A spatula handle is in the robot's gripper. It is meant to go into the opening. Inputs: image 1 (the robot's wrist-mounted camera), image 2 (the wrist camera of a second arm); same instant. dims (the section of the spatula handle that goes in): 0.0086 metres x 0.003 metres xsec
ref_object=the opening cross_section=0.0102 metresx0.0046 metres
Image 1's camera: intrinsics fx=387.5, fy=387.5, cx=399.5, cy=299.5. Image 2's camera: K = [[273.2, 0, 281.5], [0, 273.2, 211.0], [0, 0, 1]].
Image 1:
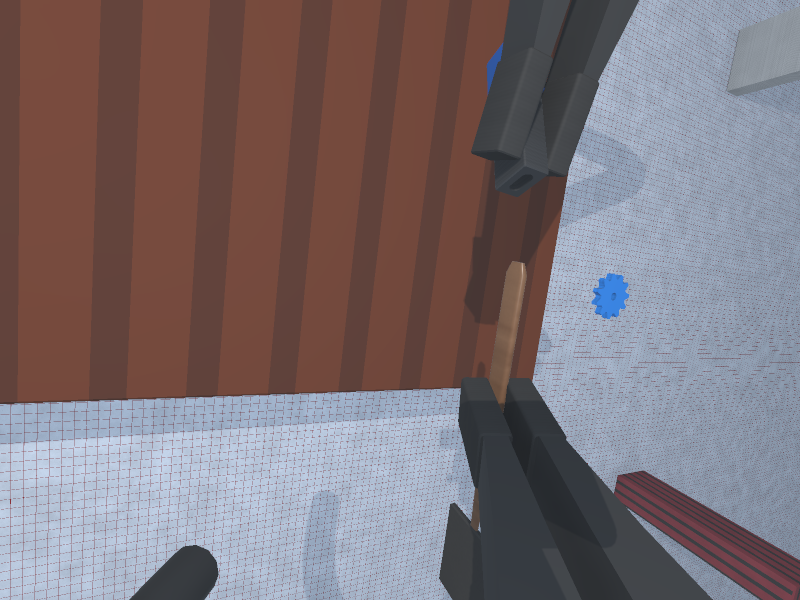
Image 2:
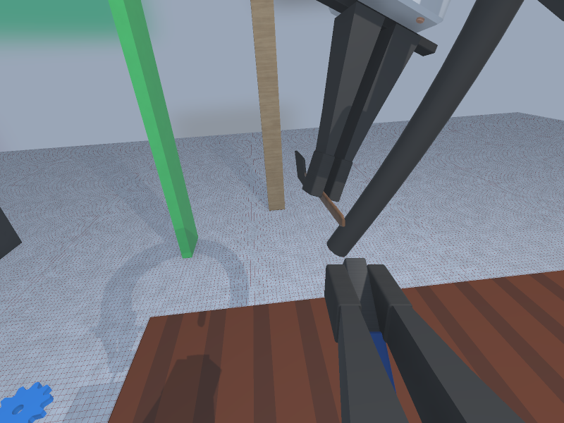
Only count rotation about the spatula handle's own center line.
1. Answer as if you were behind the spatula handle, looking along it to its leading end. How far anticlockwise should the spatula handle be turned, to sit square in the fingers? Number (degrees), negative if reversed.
26.4
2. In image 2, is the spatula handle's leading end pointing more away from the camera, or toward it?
Toward
